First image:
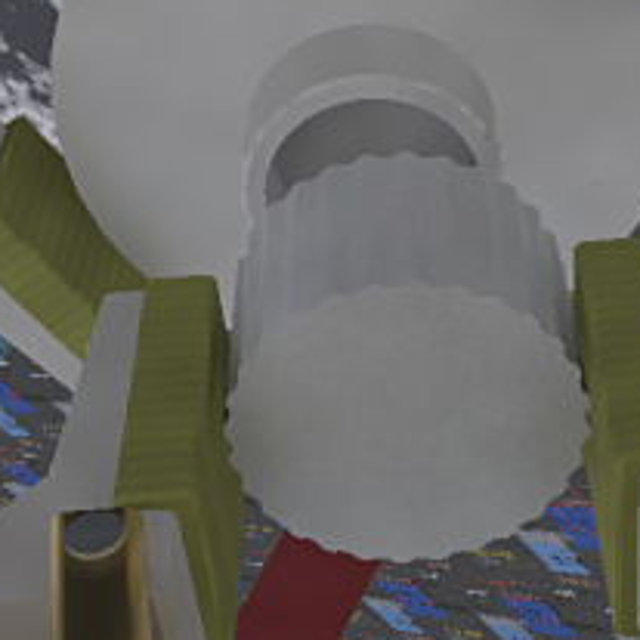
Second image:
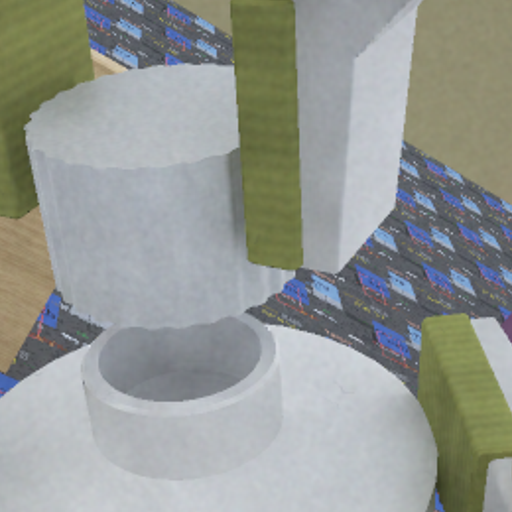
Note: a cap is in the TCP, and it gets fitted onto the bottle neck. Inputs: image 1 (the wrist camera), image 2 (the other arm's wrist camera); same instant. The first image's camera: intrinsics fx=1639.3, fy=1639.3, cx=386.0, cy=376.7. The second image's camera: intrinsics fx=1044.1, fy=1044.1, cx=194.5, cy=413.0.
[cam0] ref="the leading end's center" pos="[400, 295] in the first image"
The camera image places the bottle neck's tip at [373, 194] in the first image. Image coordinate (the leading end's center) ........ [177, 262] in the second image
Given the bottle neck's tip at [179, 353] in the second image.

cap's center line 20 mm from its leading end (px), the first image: [407, 426]
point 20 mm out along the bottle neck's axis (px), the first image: [377, 312]
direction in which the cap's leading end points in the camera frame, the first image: [-0.03, -0.62, 0.78]
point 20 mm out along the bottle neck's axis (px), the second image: [163, 218]
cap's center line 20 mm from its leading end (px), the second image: [159, 116]
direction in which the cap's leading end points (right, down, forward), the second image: [0.10, 0.79, 0.60]
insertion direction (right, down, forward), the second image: [0.09, 0.80, 0.60]
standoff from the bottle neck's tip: 10.9 mm
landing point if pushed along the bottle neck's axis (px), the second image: [185, 331]
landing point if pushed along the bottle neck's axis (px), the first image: [396, 232]

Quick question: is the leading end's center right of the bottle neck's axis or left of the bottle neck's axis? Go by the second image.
right

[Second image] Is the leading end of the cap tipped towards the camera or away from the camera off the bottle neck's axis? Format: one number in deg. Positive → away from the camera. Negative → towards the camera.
1

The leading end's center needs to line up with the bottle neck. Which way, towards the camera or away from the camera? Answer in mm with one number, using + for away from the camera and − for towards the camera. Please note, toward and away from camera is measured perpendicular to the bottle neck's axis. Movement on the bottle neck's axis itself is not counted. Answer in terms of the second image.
-5.2

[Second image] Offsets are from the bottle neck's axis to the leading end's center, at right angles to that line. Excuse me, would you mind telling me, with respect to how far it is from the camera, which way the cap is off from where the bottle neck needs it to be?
Too far from the camera
